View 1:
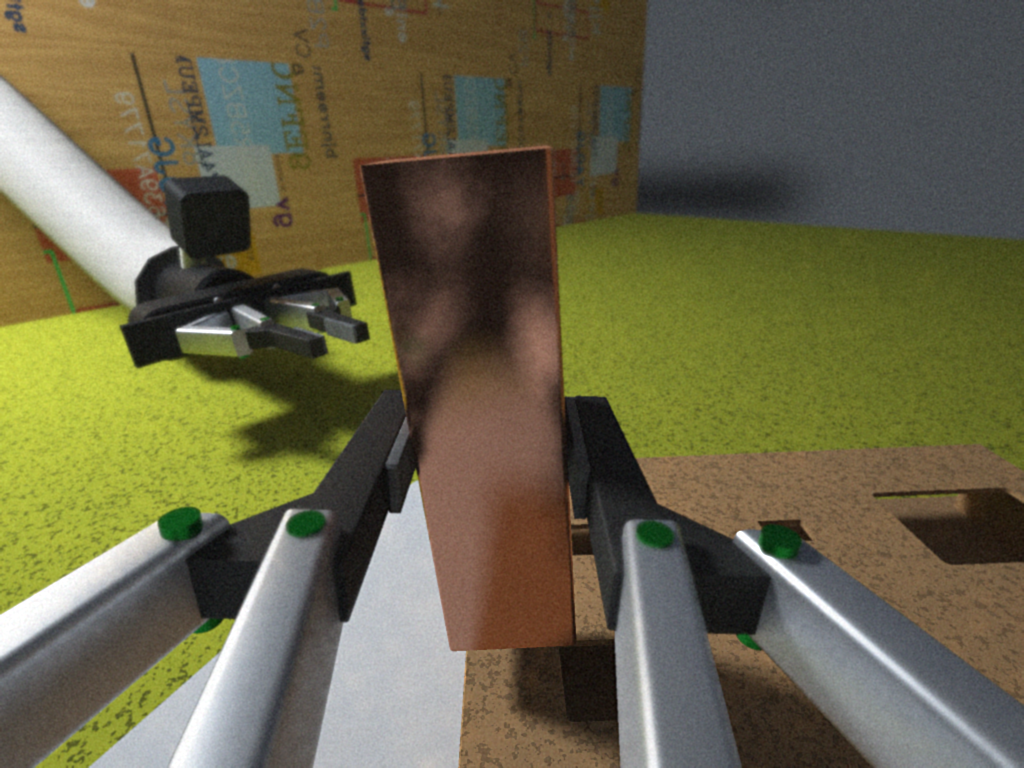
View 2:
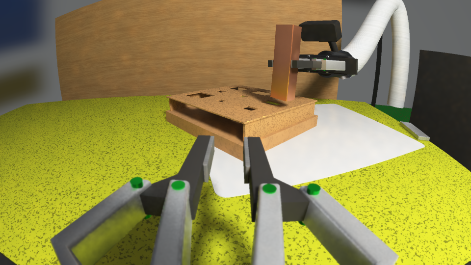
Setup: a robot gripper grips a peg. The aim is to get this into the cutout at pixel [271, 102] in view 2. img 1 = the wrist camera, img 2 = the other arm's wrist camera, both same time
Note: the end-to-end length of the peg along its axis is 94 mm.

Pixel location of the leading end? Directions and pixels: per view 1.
(513, 611)

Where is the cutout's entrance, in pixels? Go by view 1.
(623, 676)

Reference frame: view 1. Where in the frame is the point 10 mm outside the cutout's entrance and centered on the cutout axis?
(626, 642)

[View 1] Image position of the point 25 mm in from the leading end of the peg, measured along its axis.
(502, 521)

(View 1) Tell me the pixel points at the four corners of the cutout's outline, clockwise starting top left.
(557, 641), (672, 636), (700, 716), (567, 722)

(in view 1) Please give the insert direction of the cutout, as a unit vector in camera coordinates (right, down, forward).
[0.03, 0.92, 0.40]

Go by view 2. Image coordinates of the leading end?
(282, 98)

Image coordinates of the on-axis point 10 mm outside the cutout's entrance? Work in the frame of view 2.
(271, 95)

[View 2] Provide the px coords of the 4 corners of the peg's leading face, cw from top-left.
(270, 96), (279, 95), (294, 99), (286, 101)

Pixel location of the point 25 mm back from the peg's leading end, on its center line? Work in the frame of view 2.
(284, 79)

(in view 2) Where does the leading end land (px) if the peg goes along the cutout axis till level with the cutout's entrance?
(281, 107)

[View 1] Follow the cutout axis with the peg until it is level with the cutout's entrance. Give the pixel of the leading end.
(514, 649)

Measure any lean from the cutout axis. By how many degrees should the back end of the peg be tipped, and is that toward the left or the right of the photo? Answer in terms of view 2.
3°, toward the left.

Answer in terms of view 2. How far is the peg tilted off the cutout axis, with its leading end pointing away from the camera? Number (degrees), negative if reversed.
1

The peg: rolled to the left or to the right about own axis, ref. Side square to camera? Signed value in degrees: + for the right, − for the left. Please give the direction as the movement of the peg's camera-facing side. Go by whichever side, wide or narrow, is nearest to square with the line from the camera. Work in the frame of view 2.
-36

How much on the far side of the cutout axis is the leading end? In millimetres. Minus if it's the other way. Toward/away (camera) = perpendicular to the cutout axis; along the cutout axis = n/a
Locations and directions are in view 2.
-20.3

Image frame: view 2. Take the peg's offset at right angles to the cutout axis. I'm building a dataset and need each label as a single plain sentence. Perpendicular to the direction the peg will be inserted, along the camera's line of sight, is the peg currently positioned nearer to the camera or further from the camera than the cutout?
It is positioned nearer to the camera.

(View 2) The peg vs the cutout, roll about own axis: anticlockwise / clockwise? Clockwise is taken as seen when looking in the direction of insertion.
clockwise

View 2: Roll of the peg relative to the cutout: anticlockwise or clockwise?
clockwise

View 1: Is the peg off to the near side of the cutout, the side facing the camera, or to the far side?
far

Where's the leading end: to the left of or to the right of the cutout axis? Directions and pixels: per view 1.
left

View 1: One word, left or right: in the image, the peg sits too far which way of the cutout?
left
